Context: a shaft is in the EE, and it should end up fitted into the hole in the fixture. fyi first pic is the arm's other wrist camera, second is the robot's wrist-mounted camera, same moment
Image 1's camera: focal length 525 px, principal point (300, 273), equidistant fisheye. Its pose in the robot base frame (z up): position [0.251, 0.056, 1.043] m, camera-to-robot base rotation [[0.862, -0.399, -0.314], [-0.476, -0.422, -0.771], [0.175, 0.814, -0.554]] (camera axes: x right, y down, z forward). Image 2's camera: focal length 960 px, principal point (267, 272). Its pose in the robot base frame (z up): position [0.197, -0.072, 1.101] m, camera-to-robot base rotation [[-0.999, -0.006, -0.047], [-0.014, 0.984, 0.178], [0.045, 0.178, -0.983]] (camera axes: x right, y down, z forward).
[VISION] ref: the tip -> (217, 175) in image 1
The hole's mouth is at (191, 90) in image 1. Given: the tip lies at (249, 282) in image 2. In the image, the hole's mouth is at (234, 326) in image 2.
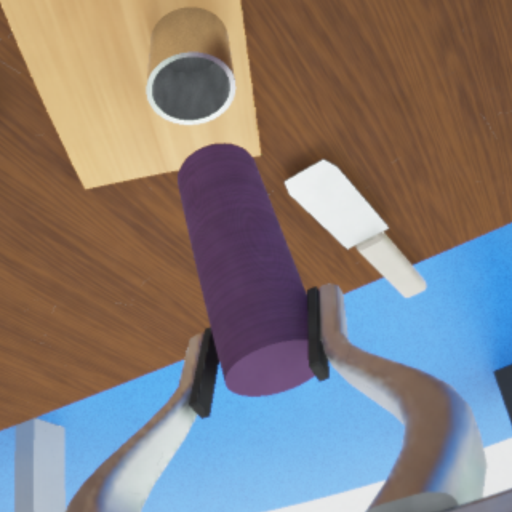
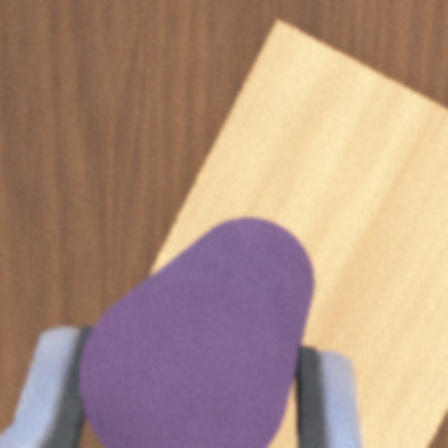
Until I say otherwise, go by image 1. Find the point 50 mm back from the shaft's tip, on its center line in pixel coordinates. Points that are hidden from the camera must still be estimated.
(257, 307)
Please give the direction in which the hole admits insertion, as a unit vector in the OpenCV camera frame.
[-0.18, -0.81, 0.55]
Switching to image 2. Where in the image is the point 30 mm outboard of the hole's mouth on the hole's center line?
(235, 364)
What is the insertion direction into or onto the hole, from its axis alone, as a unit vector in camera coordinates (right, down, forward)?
[-0.05, -0.18, 0.98]
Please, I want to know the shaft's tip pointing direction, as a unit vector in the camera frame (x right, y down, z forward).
[0.09, -0.16, 0.98]
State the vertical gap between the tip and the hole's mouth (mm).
26.6 mm
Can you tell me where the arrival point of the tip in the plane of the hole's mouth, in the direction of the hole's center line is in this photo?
(245, 258)
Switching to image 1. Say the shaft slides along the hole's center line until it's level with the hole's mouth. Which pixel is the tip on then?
(211, 121)
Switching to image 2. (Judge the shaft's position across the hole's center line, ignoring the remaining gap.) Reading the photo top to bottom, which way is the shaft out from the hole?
Toward the top
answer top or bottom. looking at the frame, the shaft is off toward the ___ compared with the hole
top
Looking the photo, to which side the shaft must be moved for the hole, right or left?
Left
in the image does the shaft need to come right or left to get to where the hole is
left
